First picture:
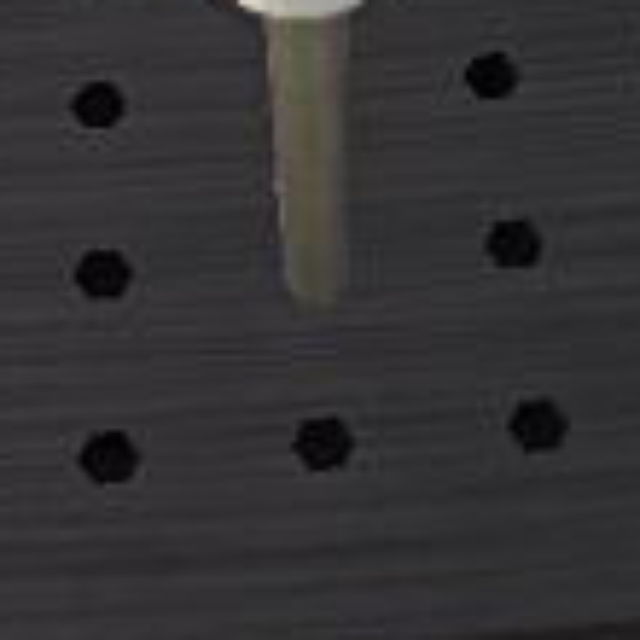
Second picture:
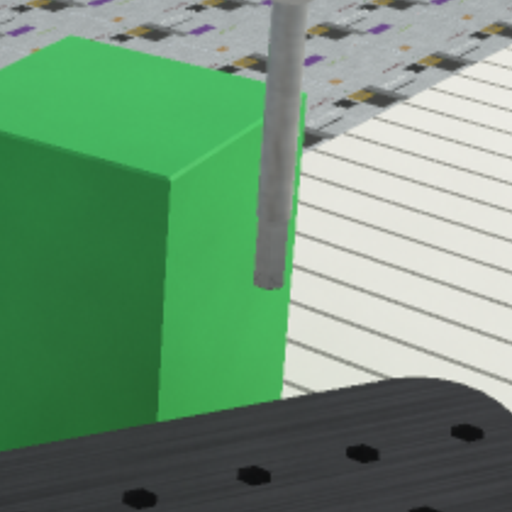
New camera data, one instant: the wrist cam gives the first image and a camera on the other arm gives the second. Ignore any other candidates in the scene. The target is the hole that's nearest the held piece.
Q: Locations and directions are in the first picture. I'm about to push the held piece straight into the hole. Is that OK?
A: Yes. It's lined up and straight, so slide it straight in.
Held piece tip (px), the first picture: [317, 281]
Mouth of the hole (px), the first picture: [324, 443]
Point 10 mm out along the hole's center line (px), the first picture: [322, 393]
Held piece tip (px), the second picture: [268, 283]
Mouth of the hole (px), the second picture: [254, 475]
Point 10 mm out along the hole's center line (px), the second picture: [258, 412]
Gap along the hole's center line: 29.5 mm
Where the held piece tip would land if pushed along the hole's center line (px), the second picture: [253, 475]
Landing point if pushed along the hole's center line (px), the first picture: [324, 445]
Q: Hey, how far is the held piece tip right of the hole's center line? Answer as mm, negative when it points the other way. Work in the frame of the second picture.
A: -0.1
